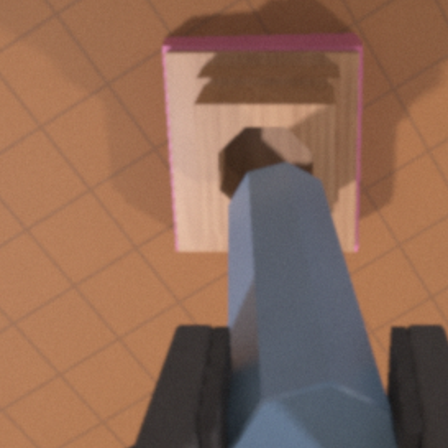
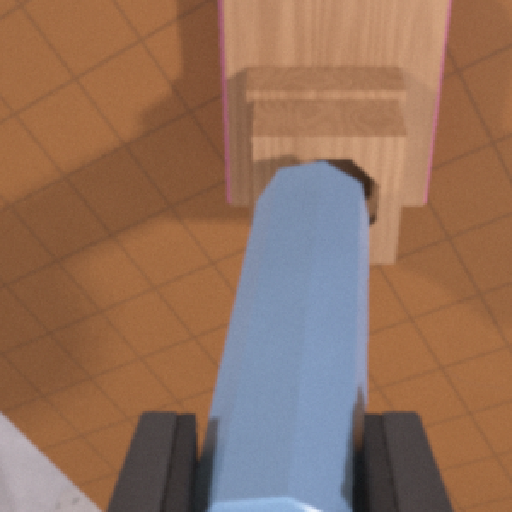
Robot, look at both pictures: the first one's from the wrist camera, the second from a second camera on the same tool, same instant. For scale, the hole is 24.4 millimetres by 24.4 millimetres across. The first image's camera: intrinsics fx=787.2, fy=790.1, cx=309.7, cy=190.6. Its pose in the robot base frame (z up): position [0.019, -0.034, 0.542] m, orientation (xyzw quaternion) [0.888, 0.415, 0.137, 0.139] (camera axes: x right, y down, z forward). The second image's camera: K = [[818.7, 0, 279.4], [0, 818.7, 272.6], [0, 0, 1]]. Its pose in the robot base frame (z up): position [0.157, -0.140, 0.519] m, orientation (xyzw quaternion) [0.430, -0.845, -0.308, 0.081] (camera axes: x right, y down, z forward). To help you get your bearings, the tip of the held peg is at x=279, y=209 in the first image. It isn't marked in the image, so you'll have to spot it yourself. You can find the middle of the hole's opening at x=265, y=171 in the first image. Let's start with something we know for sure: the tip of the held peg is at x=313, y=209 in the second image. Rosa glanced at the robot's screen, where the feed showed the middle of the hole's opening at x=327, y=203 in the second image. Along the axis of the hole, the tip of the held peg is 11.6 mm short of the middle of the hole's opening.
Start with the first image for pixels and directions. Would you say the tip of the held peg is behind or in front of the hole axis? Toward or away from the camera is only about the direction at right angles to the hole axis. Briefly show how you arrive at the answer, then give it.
The first image: leading end at x=279, y=209, hole at x=265, y=171
The second image: leading end at x=313, y=209, hole at x=327, y=203
Let g be the gap along the axis, d the offset away from the first image's camera, and s the offset to the right in the first image
s ≈ 4.6 mm
In the first image it looks 8.7 mm out along the axis: 0.35 g + 0.94 d - 0.03 s = 8.7
In the second image it looks 0.9 mm out along the axis: 0.53 g - 0.83 d - 0.2 s = 0.9
Solving: g = 11.5 mm, d = 5.1 mm
So: behind
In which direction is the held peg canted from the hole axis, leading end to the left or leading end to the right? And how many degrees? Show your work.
Leading end at x=279, y=209
50 mm back along its center line: x=295, y=312
If it were straight, that would be at x=270, y=312
The difference has a component of 24.9 px to the right
At about 5.3 px/mm, that's 24.9 / 5.3 = 4.7 mm
Its tail end leans asin(4.7 / 50) = 5° that way, so its leading end points to the left
So: 5 deg left
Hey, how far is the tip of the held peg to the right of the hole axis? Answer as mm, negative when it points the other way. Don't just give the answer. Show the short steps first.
Leading end at x=279, y=209, hole at x=265, y=171
Gap along the axis ≈ 11.6 mm
Pushed straight in, it lands at x=281, y=192
Its miss has a component of 17.7 px to the right
Scale that way ≈ 3.85 px/mm
Offset = 17.7 / 3.85 = 4.6 mm
So: 4.6
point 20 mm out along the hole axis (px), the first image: x=261, y=201
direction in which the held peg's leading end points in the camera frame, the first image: [-0.09, -0.37, 0.93]
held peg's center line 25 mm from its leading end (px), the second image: x=305, y=274
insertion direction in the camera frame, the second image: [0.00, -0.60, 0.80]
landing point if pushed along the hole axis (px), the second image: x=311, y=183
